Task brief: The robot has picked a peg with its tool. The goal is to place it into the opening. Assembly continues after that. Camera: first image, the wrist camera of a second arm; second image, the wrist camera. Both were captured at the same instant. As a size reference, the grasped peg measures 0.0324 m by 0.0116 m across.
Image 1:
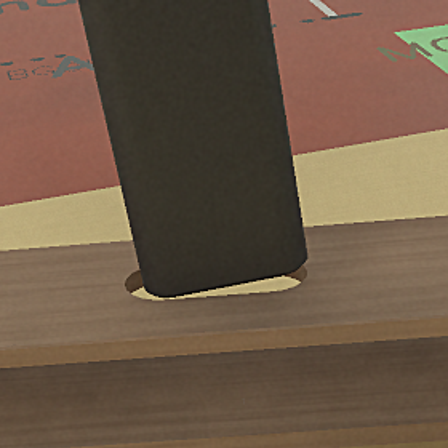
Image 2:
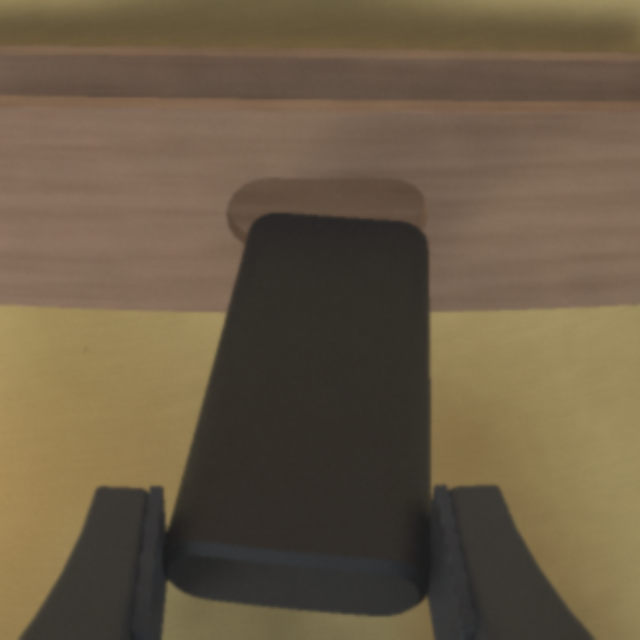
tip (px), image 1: (226, 275)
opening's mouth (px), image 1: (215, 277)
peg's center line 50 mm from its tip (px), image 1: (178, 29)
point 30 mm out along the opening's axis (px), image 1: (208, 134)
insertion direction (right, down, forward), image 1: [0.10, 0.85, 0.51]
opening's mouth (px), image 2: (328, 215)
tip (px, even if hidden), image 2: (338, 240)
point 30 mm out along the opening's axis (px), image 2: (339, 319)
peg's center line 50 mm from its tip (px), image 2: (312, 439)
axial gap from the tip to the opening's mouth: 2 mm
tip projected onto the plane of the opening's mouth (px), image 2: (337, 233)
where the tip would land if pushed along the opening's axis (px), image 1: (226, 285)

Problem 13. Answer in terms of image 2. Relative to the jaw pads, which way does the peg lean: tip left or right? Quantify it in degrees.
right, 8°

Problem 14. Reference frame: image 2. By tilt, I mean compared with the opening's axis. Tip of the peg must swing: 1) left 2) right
1

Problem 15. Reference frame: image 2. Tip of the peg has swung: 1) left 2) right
2

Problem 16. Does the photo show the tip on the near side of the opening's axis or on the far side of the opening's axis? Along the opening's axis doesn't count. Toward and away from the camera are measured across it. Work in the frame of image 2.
far side

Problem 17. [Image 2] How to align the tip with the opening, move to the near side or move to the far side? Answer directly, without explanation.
near side
